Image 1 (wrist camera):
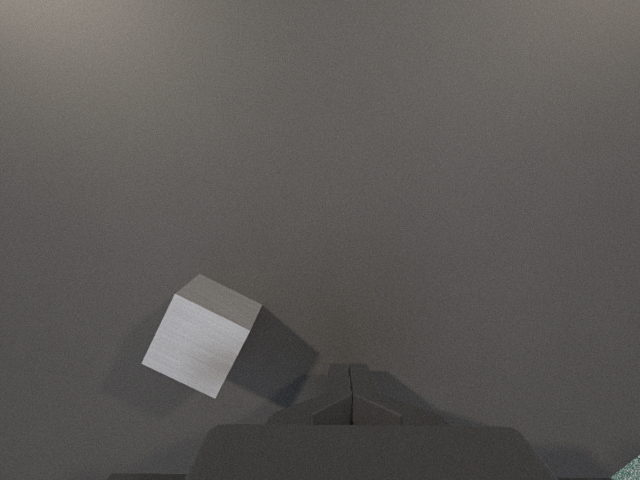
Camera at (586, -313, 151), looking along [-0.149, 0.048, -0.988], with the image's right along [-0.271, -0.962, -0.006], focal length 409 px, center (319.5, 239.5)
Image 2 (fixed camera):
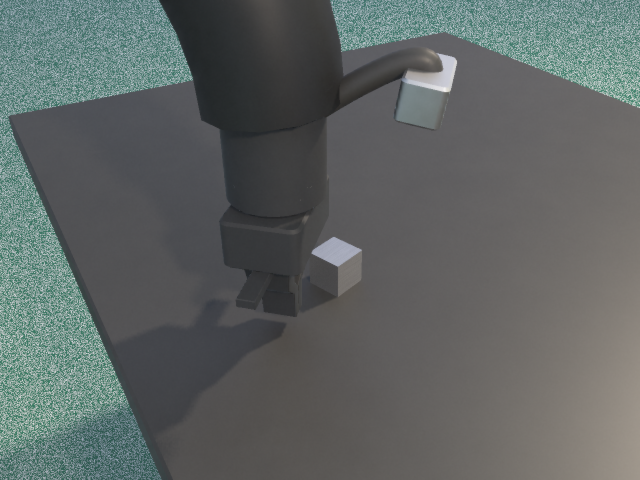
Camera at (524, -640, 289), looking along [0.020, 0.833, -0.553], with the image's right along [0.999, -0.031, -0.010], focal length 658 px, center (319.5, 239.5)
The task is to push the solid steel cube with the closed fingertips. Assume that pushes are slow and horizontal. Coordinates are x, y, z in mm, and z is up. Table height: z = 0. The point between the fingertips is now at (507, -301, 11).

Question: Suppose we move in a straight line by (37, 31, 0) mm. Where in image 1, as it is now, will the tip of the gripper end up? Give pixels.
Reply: (238, 322)

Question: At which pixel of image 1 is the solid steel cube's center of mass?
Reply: (206, 331)

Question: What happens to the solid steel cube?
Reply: It slides, and turns counterclockwise by about 25° (seen from above).
